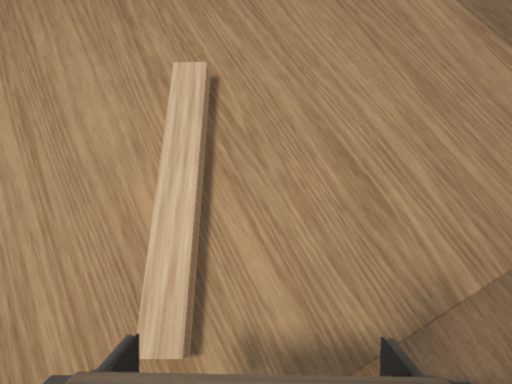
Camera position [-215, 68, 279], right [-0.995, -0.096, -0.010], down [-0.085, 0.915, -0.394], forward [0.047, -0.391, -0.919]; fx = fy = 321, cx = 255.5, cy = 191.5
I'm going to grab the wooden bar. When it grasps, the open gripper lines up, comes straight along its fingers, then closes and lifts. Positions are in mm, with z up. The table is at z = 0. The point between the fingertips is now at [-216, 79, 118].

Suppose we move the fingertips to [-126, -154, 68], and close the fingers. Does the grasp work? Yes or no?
No
